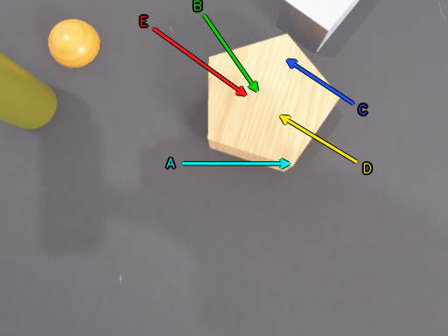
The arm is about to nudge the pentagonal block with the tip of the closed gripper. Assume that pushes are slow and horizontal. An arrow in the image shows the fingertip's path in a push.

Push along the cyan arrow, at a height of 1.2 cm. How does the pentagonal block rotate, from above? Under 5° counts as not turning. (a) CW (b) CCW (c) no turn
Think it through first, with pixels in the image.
The push goes from (183, 163) to (288, 163).
In the image, it goes mostly right.
The center of mass is at (264, 104).
The push's line passes below the center of mass.
Pushing right, below the center of mass, turns it counterclockwise.
Answer: b
